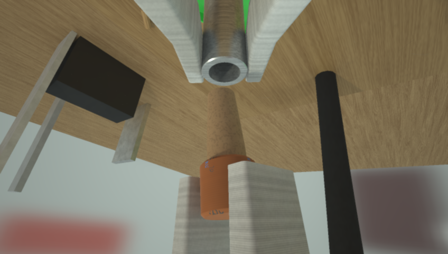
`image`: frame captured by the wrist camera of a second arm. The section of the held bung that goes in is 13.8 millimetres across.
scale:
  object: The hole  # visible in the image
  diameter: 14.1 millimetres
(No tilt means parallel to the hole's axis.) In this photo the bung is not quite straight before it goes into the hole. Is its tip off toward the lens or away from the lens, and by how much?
Away from the lens, 6.3°
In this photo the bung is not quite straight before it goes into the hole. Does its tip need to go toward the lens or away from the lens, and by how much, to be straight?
Toward the lens, 6.3°
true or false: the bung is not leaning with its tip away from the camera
false
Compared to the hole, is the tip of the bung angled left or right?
Left.
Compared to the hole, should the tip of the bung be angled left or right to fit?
Right.
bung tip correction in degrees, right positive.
4.0
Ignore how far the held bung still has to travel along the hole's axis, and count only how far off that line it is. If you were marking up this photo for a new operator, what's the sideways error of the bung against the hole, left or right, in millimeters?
Left, 2 mm
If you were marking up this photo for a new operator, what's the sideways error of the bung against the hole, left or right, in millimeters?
Left, 2 mm
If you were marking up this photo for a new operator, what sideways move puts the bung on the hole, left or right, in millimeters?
Right, 2 mm
